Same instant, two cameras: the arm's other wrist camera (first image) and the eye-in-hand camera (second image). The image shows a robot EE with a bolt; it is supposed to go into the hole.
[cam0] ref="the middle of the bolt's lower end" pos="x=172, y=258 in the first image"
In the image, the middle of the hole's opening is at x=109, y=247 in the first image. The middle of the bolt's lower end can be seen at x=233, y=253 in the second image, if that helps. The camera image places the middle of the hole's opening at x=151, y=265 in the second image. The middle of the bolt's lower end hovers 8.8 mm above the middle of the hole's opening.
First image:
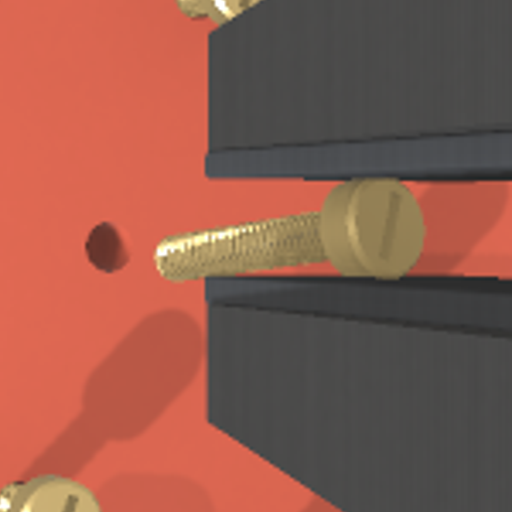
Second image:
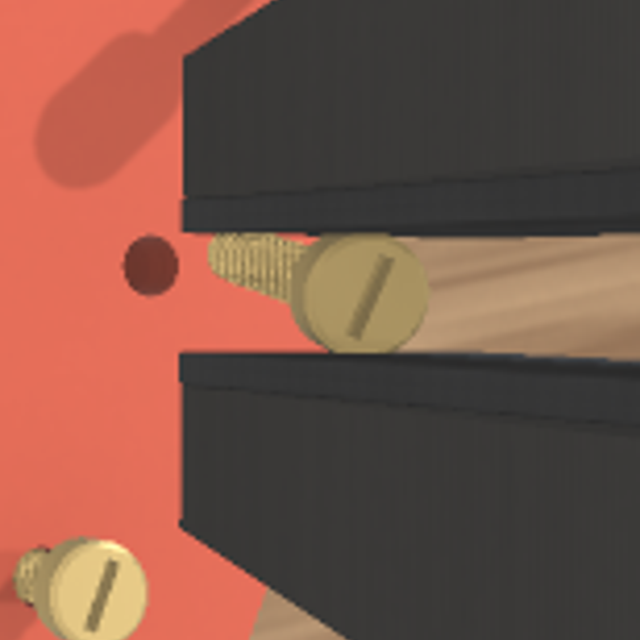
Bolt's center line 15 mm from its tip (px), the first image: x=348, y=232
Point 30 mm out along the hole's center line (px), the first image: x=372, y=256
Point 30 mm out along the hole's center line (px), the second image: x=492, y=261
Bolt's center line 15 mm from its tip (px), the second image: x=343, y=288
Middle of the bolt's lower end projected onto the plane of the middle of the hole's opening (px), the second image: x=151, y=255
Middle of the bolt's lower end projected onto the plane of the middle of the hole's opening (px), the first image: x=109, y=255
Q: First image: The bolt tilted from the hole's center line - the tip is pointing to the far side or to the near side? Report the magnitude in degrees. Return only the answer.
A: Near side, 11°
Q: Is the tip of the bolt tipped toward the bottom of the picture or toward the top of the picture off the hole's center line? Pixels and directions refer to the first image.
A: Down
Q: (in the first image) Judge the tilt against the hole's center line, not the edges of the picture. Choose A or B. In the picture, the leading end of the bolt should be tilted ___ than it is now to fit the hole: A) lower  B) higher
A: B
